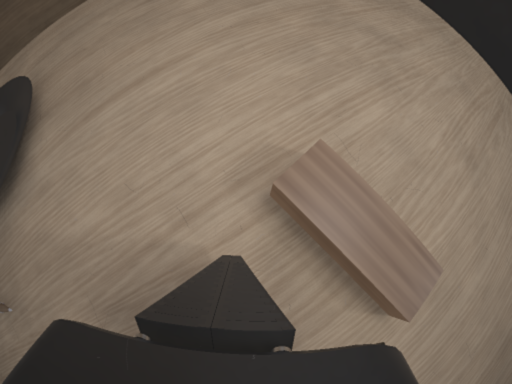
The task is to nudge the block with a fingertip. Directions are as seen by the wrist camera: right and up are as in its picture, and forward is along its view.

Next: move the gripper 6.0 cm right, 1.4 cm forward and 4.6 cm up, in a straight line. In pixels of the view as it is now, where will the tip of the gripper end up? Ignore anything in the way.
(344, 174)

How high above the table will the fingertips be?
1.2 cm

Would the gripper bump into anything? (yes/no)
yes
